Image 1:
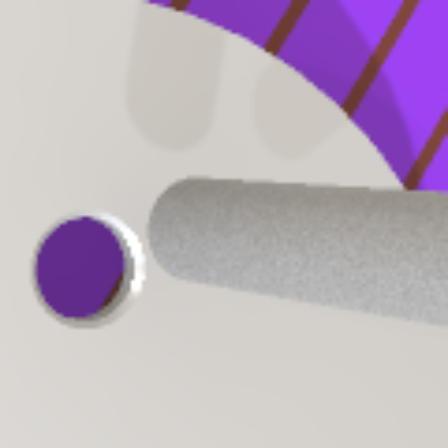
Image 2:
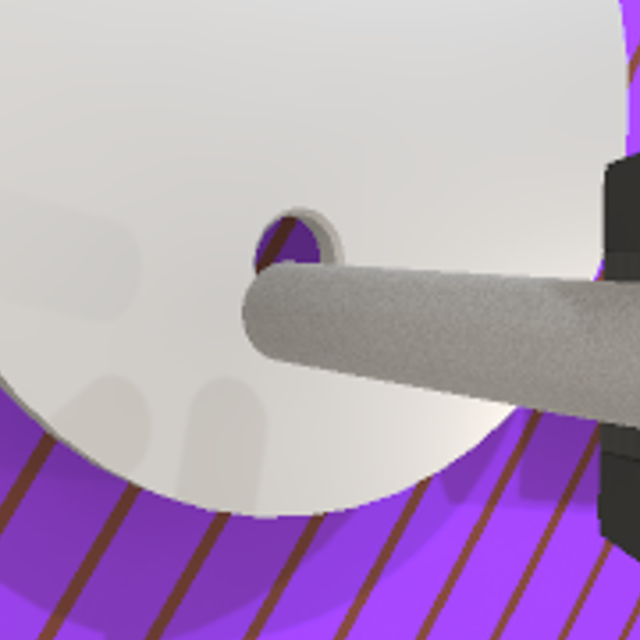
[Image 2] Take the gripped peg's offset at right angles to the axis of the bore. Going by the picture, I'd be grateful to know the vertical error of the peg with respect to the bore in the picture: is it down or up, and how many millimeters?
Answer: Down, 6 mm
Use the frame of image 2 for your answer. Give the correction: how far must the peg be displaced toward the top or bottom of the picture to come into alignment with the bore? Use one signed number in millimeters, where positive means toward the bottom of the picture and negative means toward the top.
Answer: -6 mm
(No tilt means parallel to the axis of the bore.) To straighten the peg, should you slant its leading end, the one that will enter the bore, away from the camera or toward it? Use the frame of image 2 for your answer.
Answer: toward
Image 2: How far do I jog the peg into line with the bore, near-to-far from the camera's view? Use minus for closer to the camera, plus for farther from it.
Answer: +8 mm
